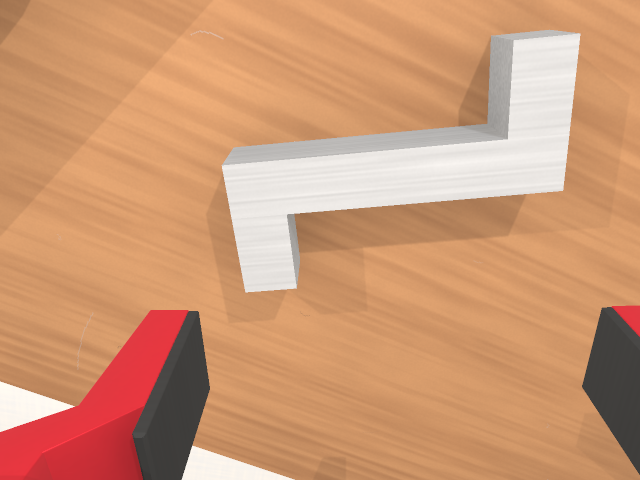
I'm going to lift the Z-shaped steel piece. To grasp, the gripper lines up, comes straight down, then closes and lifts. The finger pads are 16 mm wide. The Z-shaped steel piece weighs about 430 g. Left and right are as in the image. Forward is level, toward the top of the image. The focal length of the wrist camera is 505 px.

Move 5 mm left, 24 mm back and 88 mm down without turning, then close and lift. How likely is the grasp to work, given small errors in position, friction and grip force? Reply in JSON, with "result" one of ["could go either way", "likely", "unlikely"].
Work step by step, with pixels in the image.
Open fingertips: [255, 248] and [439, 245]
Their height above the table: 10 mm
Way in: a finger hits the Z-shaped steel piece at [251, 283].
Answer: {"result": "unlikely"}

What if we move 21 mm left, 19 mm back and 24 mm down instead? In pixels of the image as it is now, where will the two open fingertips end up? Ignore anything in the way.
[146, 349] and [426, 347]

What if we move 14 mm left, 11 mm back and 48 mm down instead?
[194, 269] and [437, 266]

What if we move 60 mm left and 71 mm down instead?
[57, 198] and [270, 195]
